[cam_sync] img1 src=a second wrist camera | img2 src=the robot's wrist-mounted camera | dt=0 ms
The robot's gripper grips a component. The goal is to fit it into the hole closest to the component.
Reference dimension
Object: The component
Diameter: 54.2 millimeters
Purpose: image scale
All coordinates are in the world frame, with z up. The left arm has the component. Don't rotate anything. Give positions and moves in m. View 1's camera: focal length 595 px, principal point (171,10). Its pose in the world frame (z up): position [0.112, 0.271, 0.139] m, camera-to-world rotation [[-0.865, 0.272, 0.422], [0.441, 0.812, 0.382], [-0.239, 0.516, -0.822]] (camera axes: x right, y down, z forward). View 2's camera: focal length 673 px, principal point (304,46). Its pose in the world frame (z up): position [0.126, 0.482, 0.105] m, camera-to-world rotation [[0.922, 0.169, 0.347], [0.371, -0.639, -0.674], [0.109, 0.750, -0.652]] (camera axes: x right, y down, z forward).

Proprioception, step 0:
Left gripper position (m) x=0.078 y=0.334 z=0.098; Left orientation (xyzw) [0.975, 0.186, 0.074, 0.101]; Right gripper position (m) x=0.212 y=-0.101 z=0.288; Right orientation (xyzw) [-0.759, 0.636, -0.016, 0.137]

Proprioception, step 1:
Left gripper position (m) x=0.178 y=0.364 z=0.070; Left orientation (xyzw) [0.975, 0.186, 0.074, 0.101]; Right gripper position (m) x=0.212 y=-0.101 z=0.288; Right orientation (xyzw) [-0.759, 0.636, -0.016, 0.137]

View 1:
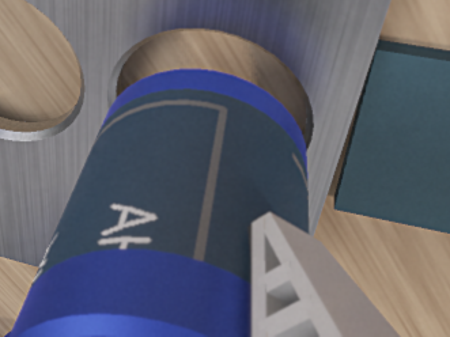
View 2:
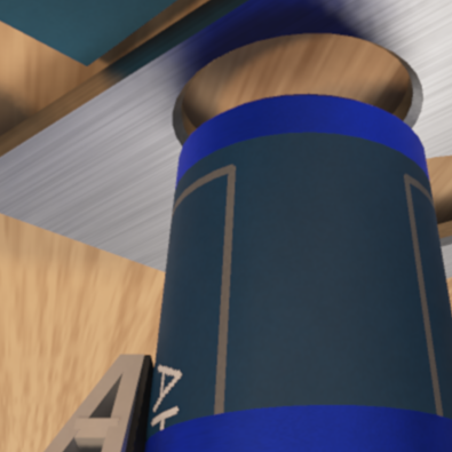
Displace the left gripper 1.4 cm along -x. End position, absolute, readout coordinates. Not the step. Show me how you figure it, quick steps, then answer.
Now at x=0.178 y=0.364 z=0.070
Move by x=-0.014 y=0.000 z=0.000
x: 0.178 - 0.014 = 0.164
y: 0.364 + 0.000 = 0.364
z: 0.070 + 0.000 = 0.070
So: x=0.164 y=0.364 z=0.070
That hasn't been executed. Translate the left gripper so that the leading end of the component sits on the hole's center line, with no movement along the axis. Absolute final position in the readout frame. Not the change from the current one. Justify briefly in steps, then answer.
Now at x=0.178 y=0.364 z=0.070
Move by x=0.001 y=-0.001 z=0.000
x: 0.178 + 0.001 = 0.179
y: 0.364 - 0.001 = 0.363
z: 0.070 + 0.000 = 0.070
So: x=0.179 y=0.363 z=0.070
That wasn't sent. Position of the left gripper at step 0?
x=0.078 y=0.334 z=0.098
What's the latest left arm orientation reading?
[0.975, 0.186, 0.074, 0.101]
